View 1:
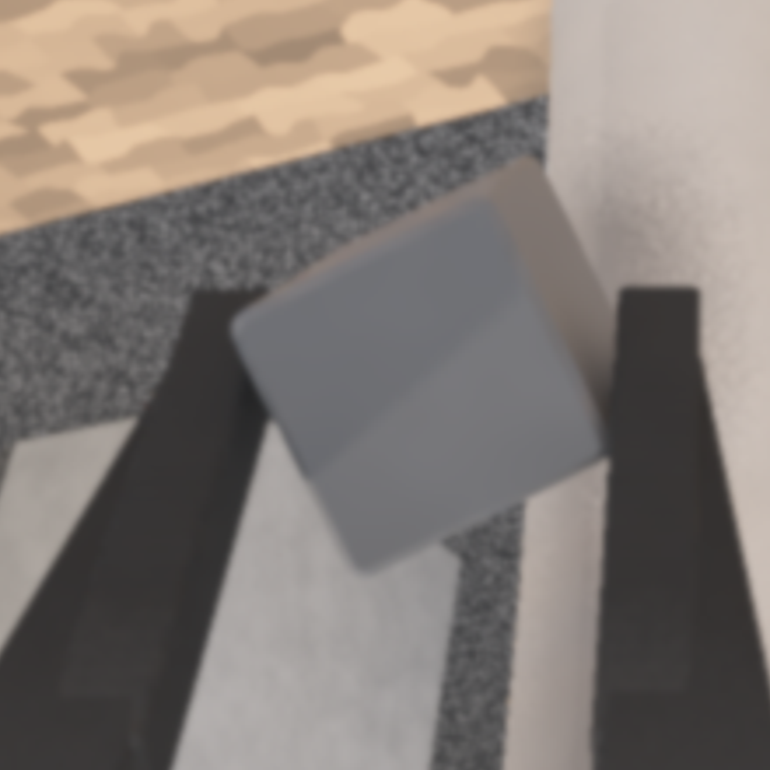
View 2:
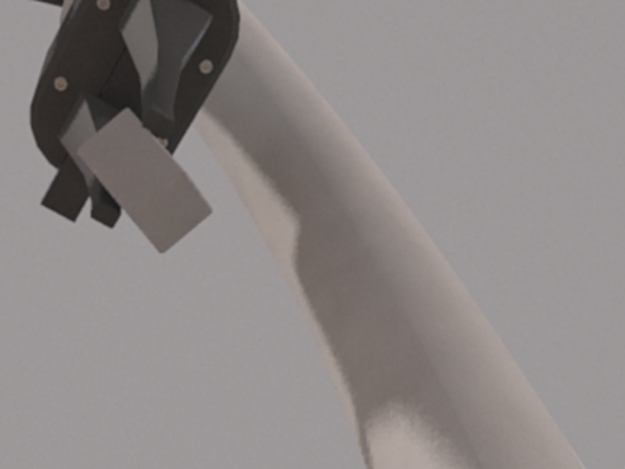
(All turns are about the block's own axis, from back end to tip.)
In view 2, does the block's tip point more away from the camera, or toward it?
toward
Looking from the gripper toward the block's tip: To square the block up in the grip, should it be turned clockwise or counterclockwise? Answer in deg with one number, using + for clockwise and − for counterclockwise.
26
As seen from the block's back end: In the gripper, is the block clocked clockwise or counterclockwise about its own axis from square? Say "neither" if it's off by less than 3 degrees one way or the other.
counterclockwise
